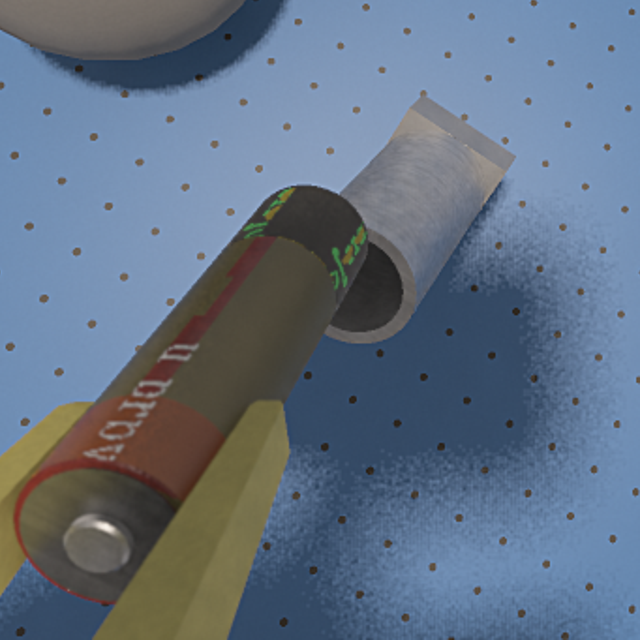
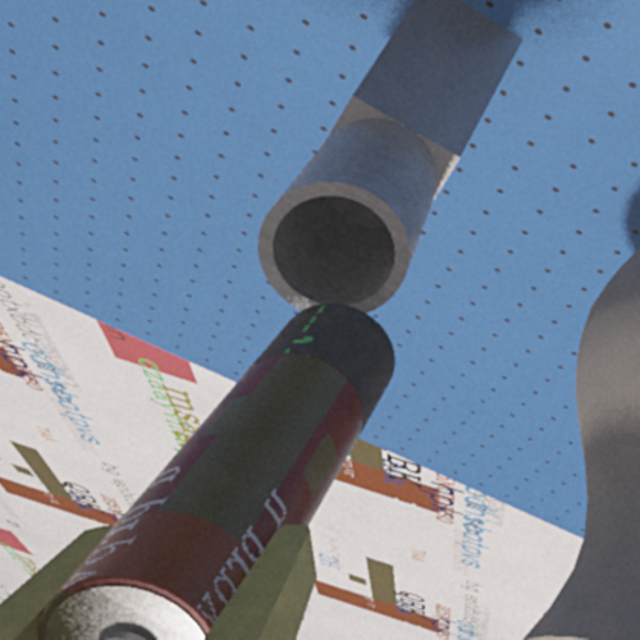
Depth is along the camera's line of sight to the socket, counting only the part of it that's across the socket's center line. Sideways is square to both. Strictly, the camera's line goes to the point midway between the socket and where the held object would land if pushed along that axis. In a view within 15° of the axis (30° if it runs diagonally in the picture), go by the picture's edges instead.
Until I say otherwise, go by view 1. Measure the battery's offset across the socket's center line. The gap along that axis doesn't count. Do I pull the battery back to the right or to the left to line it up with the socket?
right
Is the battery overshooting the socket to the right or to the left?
left
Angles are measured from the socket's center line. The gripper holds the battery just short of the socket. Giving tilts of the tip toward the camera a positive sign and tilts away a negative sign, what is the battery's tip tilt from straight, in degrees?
-5°
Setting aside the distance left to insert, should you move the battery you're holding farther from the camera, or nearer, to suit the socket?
Farther
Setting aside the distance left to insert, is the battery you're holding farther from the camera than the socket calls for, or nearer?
Nearer
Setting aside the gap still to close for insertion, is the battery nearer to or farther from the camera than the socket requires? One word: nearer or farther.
nearer
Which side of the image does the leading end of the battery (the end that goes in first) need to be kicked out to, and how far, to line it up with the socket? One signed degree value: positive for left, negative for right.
-5°
